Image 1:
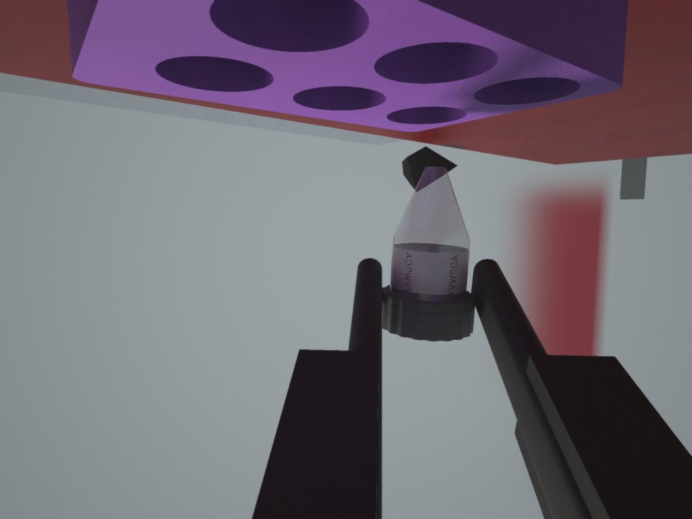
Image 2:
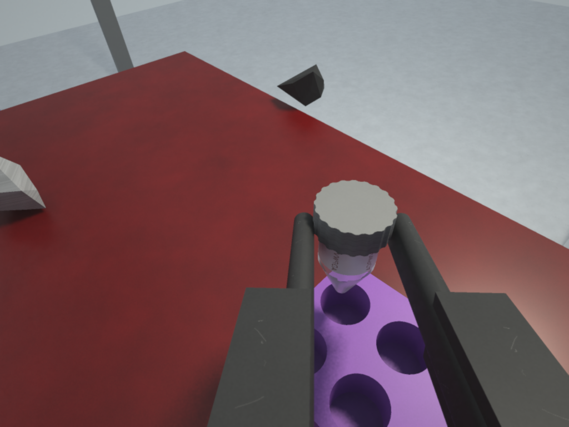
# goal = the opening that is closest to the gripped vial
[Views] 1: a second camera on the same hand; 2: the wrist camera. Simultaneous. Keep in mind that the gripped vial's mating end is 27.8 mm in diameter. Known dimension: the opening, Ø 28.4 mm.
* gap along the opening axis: 18.3 mm
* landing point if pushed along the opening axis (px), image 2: (339, 305)
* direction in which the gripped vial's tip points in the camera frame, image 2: [0.00, 0.74, 0.68]

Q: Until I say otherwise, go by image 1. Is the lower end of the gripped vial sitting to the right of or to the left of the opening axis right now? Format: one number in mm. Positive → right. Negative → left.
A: 3.7

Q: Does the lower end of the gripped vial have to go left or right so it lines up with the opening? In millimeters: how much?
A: 3.7 mm left
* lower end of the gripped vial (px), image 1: (435, 167)
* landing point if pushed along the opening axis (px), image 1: (436, 114)
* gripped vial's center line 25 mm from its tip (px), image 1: (431, 237)

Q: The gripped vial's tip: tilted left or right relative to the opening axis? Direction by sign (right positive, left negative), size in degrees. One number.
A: 2.6
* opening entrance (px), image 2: (345, 302)

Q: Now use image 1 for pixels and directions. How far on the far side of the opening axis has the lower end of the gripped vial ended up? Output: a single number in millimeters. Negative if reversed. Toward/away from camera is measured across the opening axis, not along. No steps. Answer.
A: -2.1

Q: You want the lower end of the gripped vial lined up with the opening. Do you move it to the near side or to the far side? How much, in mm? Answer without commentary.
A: 2.1 mm to the far side

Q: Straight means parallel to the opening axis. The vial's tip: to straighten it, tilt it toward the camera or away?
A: Away, by 1.9°.

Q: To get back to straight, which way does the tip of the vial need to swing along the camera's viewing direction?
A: Away from the camera
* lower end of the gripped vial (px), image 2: (341, 287)
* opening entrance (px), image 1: (426, 116)
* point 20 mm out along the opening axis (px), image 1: (425, 172)
